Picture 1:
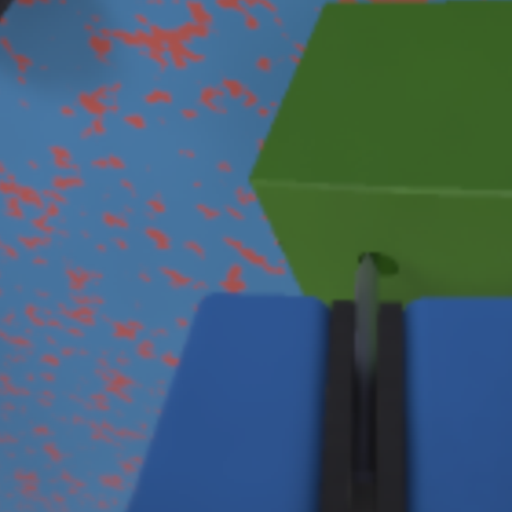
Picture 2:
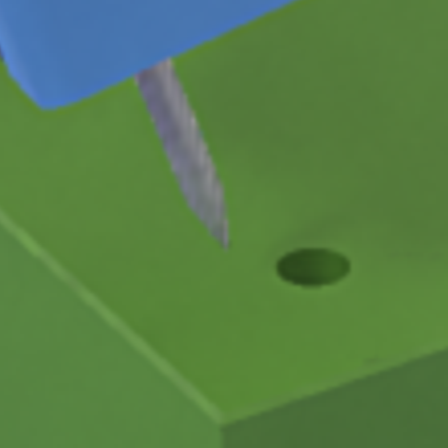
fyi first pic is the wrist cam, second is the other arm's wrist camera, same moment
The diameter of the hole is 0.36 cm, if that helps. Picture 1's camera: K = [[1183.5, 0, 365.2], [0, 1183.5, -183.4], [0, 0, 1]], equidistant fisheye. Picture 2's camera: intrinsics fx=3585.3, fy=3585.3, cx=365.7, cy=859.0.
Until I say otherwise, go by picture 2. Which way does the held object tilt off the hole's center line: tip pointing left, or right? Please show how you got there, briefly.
Tip at [227, 248]
10 mm back along its center line: [145, 52]
If it were straight, that would be at [218, 52]
The difference has a component of 73.8 px left
At about 22.3 px/mm, that's 73.8 / 22.3 = 3.3 mm
Its back end leans asin(3.3 / 10) = 19° that way, so its tip points right
Answer: right
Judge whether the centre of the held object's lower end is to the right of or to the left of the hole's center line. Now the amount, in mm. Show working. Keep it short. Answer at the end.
Tip at [227, 248], hole at [313, 267]
Gap along the axis ≈ 2.0 mm
Pushed straight in, it lands at [228, 286]
Its miss has a component of 84.9 px left
Scale that way ≈ 21.29 px/mm
Offset = 84.9 / 21.29 = 4.0 mm
Answer: left, 4.0 mm
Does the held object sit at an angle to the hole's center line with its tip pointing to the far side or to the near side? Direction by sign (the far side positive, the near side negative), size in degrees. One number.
-9
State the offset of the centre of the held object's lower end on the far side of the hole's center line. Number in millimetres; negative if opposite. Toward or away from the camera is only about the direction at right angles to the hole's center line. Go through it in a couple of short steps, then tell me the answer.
Picture 2: tip at [227, 248], hole at [313, 267]
Picture 1: tip at [367, 253], hole at [378, 264]
Let g be the gap along the axis, d the offset away from picture 2's camera, and s the offset to the right in picture 2
s ≈ -4.0 mm
In picture 2 it looks 0.9 mm out along the axis: 0.86 g + 0.51 d + 0.01 s = 0.9
In picture 1 it looks -1.1 mm across the axis (right is positive): 0.99 d - 0.1 s = -1.1
Solving: g = 2.0 mm, d = -1.5 mm
Answer: -1.5
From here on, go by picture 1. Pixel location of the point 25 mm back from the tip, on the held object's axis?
[363, 486]
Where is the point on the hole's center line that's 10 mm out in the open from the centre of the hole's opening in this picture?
[346, 361]
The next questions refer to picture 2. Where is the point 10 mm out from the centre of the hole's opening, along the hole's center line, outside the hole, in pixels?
[308, 74]
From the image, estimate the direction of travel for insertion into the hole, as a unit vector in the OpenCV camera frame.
[0.01, 0.77, 0.64]
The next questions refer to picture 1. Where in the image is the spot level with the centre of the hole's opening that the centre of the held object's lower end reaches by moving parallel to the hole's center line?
[374, 234]
